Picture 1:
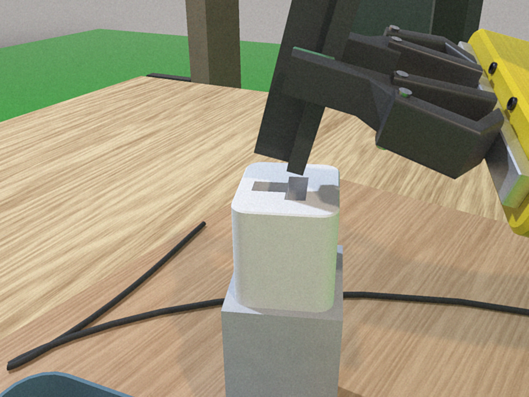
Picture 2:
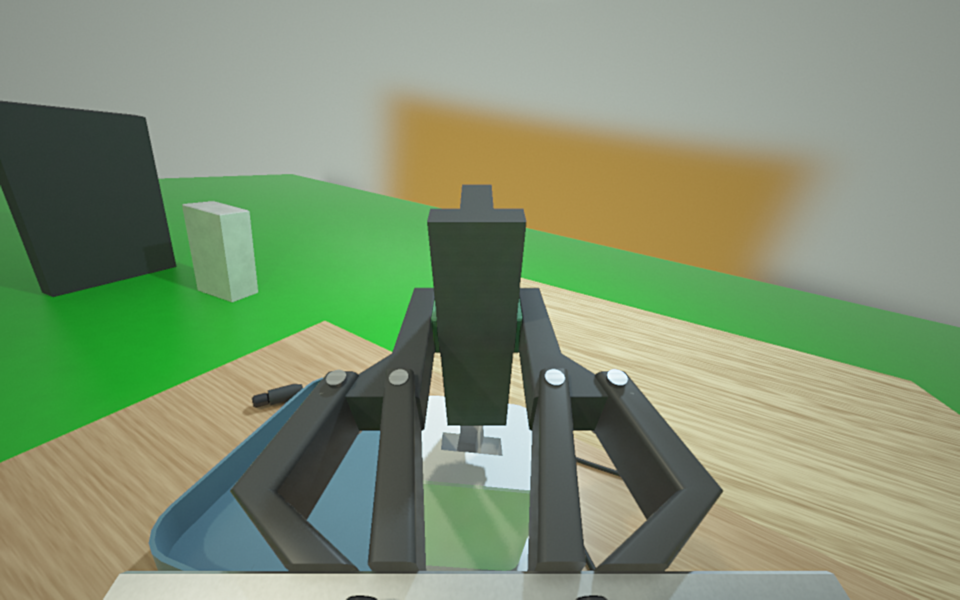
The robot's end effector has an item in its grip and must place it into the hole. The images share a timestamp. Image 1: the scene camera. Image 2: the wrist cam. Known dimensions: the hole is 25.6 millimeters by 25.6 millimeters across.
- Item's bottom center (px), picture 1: (280, 154)
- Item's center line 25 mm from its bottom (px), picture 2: (476, 360)

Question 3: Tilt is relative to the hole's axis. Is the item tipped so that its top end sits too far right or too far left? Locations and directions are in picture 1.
right

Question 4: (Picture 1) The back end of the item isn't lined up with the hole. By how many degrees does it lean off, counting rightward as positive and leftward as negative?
+13°
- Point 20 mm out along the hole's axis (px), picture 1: (280, 147)
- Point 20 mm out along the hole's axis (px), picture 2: (479, 393)
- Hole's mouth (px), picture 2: (471, 429)

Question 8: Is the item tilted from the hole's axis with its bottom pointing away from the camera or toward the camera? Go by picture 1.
Away
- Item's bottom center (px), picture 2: (476, 400)

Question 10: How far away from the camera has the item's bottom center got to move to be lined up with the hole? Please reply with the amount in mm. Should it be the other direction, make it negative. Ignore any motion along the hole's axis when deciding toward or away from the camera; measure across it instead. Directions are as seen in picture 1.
0.4
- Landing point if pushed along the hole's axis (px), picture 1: (279, 187)
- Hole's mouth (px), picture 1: (279, 187)
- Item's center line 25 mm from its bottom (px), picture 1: (294, 106)
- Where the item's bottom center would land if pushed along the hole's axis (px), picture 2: (470, 429)

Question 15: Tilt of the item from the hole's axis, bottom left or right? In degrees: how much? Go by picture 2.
7° right

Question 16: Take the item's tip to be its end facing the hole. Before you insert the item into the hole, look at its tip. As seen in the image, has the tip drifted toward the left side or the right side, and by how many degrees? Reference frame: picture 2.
The right side, 7 degrees
